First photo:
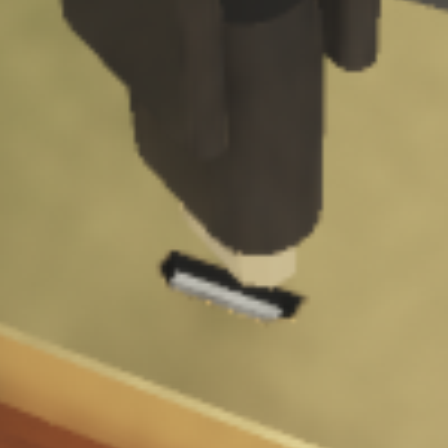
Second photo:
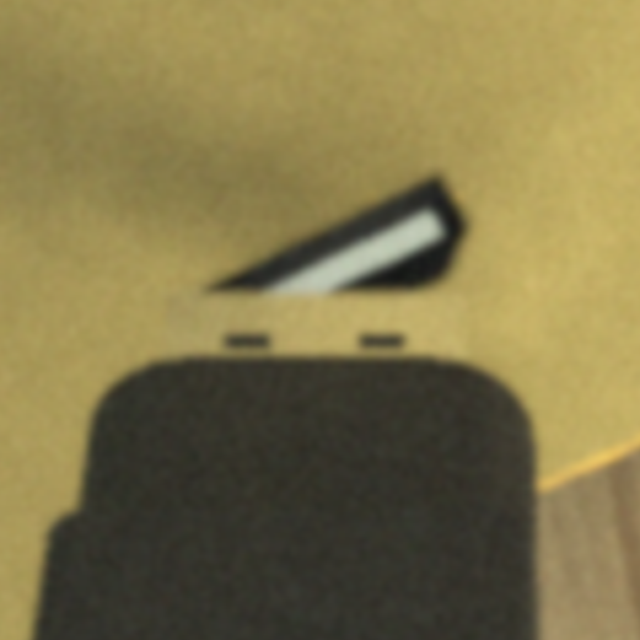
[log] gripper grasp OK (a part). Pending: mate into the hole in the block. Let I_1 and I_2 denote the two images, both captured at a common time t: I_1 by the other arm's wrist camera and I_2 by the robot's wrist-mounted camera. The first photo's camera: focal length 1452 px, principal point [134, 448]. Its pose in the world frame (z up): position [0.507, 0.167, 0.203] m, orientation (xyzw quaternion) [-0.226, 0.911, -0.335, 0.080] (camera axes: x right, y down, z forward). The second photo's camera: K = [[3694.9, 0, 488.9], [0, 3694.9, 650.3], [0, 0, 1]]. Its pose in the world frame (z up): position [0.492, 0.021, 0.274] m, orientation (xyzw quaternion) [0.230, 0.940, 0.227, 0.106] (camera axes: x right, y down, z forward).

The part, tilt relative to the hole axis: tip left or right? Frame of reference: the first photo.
Right
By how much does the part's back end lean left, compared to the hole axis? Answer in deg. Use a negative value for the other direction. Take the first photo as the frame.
+5
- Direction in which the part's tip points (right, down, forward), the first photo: [0.10, 0.49, 0.86]
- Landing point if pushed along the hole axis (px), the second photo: [336, 277]
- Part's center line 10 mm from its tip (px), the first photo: [225, 167]
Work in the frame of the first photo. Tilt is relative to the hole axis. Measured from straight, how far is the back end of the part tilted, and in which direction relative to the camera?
11°, toward the camera
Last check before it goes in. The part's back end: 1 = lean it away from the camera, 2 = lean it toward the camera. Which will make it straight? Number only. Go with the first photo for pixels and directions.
1
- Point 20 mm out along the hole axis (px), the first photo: [240, 118]
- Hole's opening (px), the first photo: [227, 288]
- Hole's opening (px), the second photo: [336, 276]
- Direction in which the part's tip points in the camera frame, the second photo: [0.00, -0.63, 0.77]
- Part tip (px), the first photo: [230, 238]
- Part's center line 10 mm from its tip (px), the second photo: [311, 453]
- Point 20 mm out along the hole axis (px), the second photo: [277, 450]
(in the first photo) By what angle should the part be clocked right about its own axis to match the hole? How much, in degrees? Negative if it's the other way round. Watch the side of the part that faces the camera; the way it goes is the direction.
+29
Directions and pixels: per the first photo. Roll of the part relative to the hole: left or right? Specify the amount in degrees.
29° left
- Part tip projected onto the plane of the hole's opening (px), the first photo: [226, 288]
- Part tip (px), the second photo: [319, 329]
